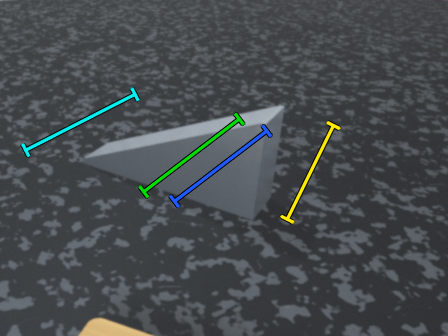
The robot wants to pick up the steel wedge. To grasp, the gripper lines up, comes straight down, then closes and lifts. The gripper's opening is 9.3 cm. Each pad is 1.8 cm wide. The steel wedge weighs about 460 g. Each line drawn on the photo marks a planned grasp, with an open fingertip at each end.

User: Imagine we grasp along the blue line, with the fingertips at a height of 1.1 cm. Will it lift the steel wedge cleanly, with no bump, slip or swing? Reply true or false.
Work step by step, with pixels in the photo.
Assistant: Open fingertips: (174, 201) and (266, 131)
Way in: clear.
The fingers overlap it by 3.0 cm from their tips.
Width at the pads: 2.3 cm
Once gripped, the pads press on it head-on.
Weight: about 460 g
Center of mass: (198, 159), 0.8 cm horizontally from the middle of where it's gripped
The pads can hold that.
Answer: true
